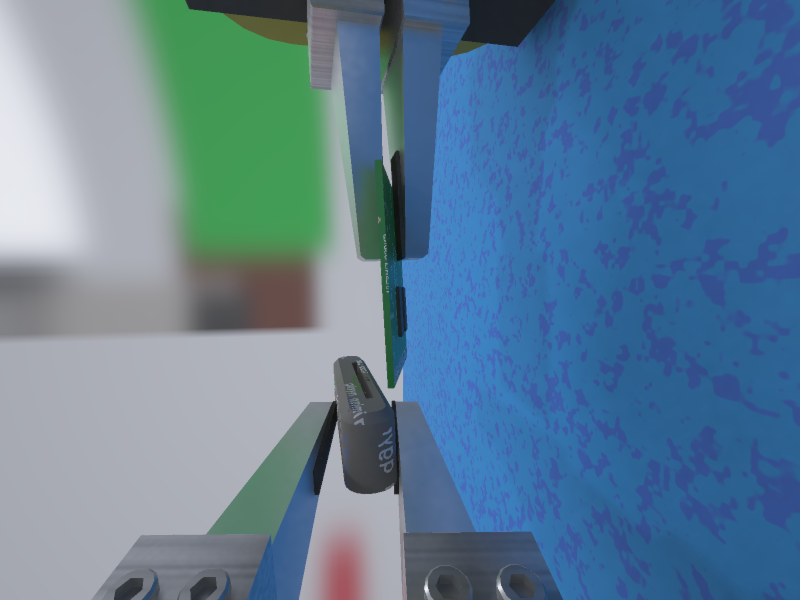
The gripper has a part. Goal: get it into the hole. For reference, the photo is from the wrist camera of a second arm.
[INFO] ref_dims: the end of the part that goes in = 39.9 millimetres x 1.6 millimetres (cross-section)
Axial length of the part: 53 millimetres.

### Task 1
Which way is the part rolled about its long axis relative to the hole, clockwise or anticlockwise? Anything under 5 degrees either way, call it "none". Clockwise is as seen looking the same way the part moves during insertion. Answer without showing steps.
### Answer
Clockwise
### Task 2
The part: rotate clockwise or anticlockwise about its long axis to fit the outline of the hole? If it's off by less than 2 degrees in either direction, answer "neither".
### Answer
Anticlockwise
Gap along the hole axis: 1.8 mm
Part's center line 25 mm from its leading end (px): (394, 282)
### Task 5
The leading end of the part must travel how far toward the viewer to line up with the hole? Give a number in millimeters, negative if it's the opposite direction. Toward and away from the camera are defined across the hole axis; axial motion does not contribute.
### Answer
-1.1
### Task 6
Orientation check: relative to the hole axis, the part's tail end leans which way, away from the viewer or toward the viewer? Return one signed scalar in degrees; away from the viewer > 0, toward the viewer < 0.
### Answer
+1
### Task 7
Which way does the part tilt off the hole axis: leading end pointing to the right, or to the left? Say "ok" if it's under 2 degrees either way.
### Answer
ok
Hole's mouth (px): (360, 376)
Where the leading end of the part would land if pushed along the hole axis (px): (399, 375)
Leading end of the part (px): (399, 369)
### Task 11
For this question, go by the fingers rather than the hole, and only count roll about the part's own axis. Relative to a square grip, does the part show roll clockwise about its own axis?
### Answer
Yes
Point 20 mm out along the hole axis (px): (357, 307)
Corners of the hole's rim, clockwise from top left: (351, 362), (356, 362), (373, 397), (365, 398)
